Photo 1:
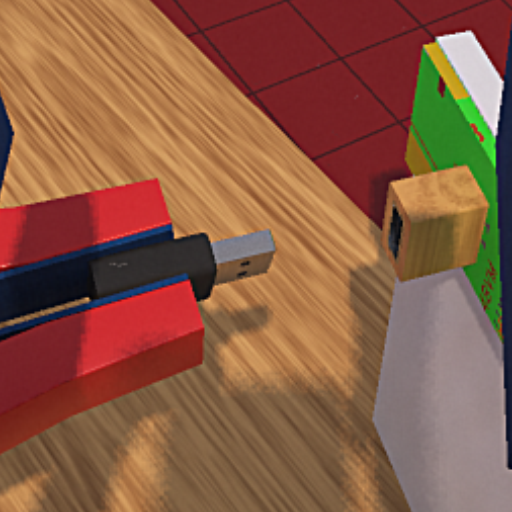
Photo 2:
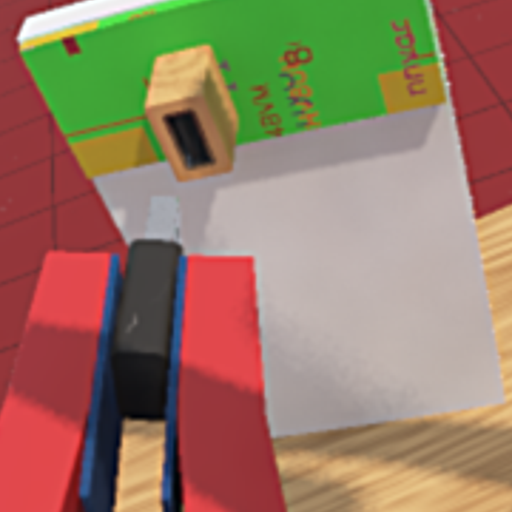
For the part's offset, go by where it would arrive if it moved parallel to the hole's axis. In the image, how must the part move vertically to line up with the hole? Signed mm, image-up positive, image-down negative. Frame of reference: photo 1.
-2 mm

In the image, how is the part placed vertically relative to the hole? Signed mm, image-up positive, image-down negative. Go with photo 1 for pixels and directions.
+2 mm

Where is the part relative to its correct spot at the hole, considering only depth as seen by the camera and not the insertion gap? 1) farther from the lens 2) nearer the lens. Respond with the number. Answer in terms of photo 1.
2
